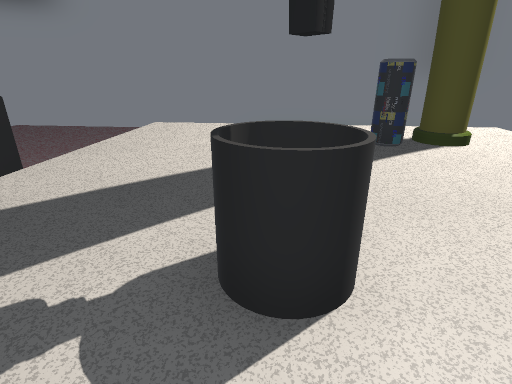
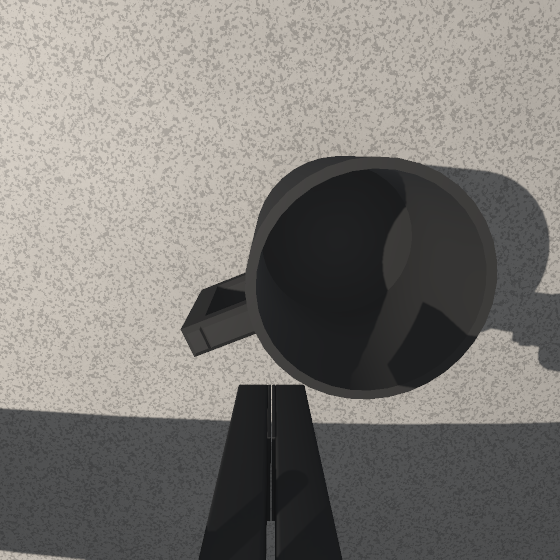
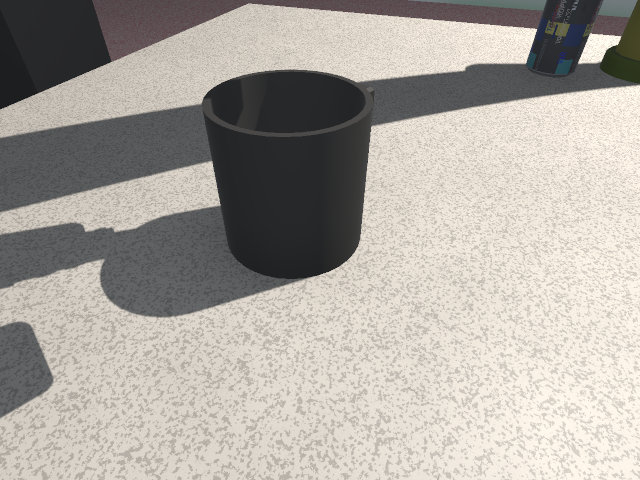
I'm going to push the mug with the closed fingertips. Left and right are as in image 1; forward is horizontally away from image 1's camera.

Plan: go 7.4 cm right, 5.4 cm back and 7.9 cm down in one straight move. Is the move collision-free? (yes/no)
yes
